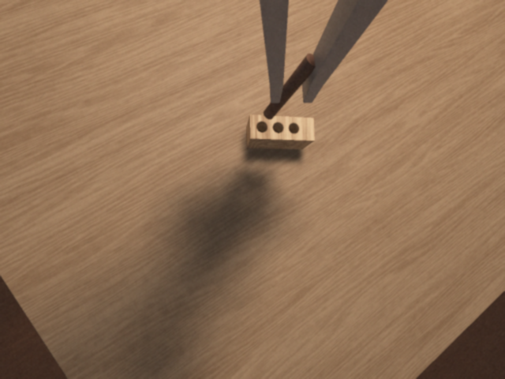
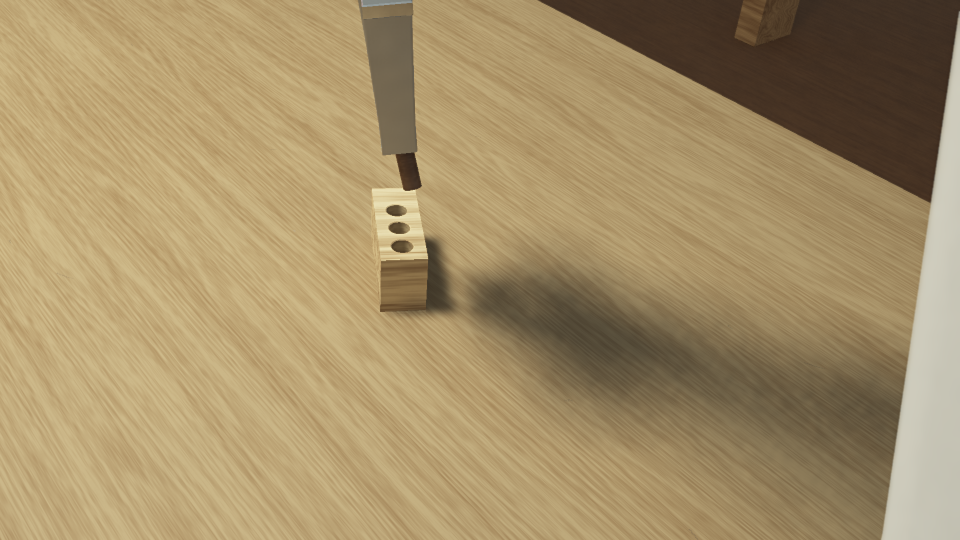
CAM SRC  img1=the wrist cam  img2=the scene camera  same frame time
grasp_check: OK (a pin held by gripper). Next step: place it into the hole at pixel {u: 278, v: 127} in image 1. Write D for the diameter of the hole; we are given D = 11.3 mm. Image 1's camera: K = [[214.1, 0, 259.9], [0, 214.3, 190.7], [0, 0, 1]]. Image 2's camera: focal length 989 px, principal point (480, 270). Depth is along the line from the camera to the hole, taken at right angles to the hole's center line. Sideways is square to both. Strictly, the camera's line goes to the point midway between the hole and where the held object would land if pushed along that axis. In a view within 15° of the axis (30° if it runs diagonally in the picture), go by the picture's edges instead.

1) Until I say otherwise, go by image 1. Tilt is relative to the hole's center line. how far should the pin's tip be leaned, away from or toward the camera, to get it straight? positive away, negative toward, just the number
+20°
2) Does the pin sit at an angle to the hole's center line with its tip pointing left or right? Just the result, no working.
left
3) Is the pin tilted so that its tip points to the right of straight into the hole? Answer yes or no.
no
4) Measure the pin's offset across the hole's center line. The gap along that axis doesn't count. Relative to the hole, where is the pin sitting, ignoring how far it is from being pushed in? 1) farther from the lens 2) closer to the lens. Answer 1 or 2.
2
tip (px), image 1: (268, 114)
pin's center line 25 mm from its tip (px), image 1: (285, 94)
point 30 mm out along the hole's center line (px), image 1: (287, 114)
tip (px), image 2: (412, 187)
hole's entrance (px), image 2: (399, 227)
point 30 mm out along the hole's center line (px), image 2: (400, 179)
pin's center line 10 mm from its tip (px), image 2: (408, 168)
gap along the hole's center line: 36.7 mm
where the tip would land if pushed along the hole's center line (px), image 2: (410, 247)
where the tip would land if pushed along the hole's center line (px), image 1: (260, 130)
